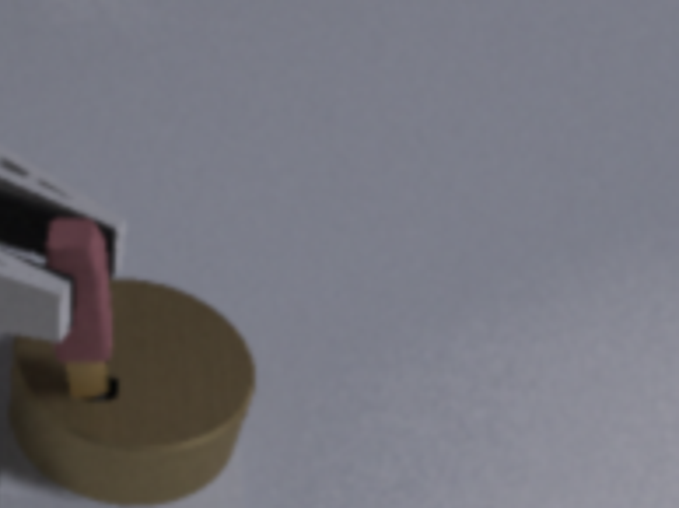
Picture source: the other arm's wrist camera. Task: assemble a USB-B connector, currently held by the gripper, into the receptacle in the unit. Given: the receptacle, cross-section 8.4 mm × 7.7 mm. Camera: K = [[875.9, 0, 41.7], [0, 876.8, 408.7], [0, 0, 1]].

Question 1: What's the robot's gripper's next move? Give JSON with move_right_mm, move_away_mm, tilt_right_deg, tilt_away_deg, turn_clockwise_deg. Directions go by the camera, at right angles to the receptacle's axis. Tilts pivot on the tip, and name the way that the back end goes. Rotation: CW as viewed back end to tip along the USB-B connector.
{"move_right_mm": 2.3, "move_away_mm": 0.3, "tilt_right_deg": 11, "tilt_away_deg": 2, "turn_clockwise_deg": -2}
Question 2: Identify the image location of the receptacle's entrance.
[100, 387]
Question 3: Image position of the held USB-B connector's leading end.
[90, 383]
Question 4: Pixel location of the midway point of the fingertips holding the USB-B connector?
[93, 279]
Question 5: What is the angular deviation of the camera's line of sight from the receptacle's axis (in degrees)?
44.1 deg
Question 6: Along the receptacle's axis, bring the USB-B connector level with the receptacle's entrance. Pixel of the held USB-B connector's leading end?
[89, 386]
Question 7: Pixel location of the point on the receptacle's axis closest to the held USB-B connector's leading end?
[100, 384]
